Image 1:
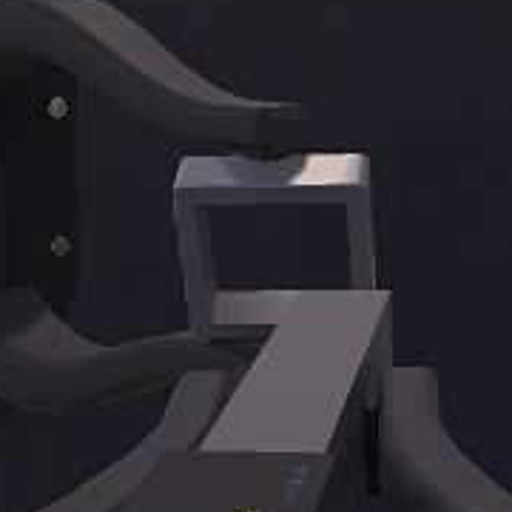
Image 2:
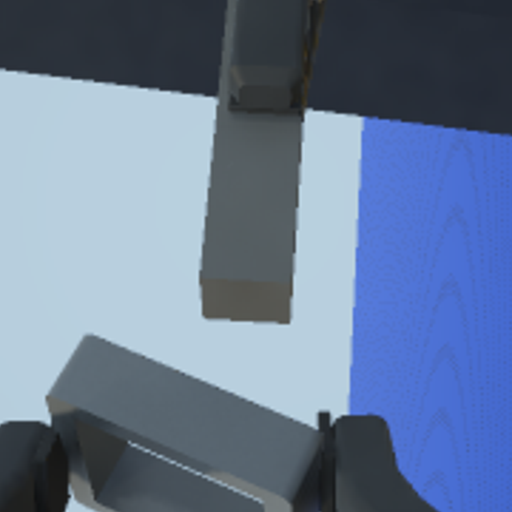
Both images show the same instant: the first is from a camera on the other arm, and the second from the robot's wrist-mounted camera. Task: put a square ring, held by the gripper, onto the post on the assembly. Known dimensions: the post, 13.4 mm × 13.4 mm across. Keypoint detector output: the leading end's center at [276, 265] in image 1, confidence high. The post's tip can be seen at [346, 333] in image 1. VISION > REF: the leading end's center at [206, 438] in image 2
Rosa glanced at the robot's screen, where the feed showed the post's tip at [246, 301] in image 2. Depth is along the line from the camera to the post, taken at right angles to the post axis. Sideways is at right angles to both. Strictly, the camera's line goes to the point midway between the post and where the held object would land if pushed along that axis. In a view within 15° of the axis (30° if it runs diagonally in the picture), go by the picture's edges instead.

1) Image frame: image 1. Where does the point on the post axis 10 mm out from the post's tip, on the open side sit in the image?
[355, 313]
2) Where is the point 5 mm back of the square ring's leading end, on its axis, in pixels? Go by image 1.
[279, 248]
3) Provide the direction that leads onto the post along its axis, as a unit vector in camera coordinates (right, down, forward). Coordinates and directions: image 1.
[-0.11, 0.20, -0.97]
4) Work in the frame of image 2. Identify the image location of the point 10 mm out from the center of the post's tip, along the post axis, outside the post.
[240, 363]
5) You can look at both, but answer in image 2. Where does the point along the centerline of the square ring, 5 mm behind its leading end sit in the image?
[188, 471]
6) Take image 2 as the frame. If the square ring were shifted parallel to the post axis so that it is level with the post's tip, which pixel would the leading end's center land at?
[224, 247]
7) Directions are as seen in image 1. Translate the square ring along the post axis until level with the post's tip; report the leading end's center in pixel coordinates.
[239, 314]
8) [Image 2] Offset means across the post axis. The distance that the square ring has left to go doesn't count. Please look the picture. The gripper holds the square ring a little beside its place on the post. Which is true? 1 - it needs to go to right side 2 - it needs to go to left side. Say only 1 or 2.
1
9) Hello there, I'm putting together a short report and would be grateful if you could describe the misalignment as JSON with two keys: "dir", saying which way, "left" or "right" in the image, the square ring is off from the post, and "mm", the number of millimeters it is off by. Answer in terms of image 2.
{"dir": "left", "mm": 3.7}
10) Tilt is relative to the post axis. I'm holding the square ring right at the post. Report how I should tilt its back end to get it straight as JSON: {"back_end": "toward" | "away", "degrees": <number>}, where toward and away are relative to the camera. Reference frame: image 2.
{"back_end": "away", "degrees": 3}
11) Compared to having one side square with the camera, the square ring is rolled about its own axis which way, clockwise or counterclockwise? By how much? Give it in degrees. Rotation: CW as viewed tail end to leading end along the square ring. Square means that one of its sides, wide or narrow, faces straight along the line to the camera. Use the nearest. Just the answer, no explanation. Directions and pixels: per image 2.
Counterclockwise, 14°
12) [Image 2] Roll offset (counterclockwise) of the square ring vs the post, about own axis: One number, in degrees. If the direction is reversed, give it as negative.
1
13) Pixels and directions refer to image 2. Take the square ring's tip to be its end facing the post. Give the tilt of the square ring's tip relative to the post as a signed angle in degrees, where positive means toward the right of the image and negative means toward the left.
+22°
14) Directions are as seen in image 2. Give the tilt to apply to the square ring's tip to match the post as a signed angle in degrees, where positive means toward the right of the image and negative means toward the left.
-22°
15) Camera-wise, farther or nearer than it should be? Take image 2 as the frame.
Nearer
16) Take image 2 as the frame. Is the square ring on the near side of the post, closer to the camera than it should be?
Yes
